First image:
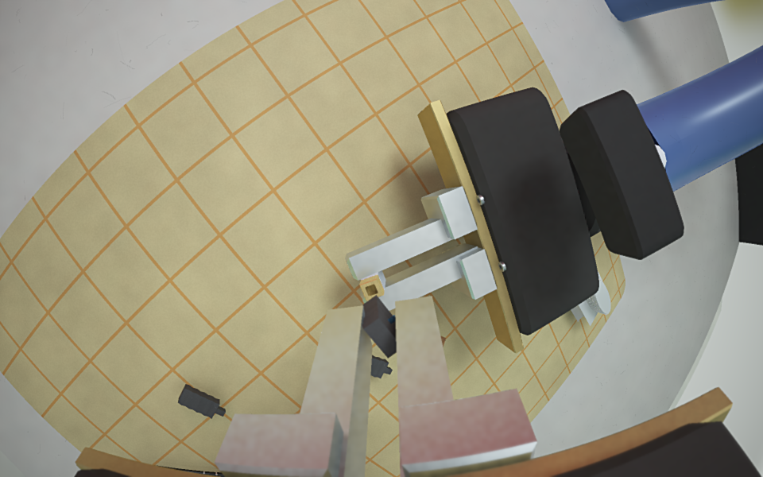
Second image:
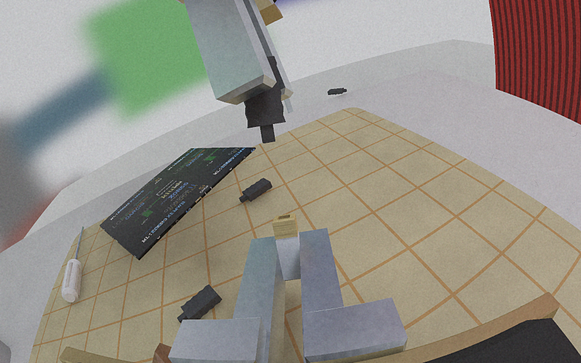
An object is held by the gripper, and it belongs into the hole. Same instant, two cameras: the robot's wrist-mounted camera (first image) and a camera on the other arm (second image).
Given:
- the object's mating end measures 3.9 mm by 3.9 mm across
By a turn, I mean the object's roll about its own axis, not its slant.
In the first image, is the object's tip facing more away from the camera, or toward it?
Away

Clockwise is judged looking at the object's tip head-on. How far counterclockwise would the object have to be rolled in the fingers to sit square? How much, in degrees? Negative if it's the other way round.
28

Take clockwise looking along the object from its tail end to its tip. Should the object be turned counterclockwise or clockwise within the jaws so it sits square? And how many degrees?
Clockwise, 28 deg

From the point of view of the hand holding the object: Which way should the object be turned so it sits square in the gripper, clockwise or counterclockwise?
Clockwise

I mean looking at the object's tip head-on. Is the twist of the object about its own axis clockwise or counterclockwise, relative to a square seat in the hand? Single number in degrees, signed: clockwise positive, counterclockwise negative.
28
